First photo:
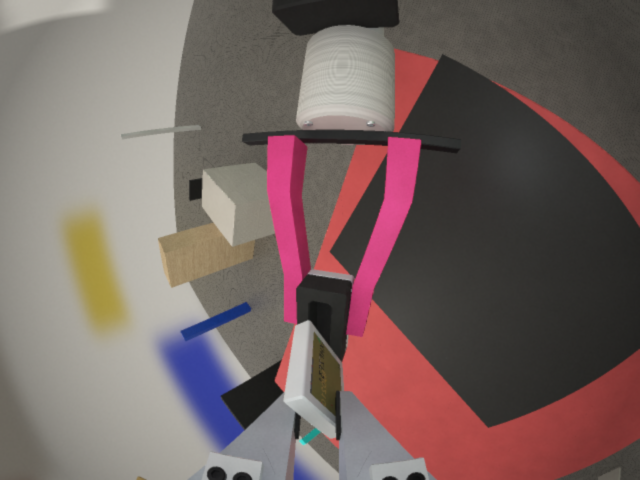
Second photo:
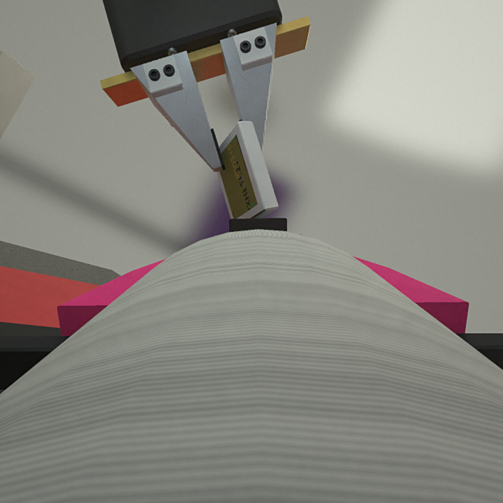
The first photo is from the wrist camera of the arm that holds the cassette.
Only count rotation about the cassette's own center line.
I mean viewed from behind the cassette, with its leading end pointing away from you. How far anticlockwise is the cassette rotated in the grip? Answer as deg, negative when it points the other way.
30
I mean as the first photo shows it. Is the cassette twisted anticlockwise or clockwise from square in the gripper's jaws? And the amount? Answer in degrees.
30° anticlockwise
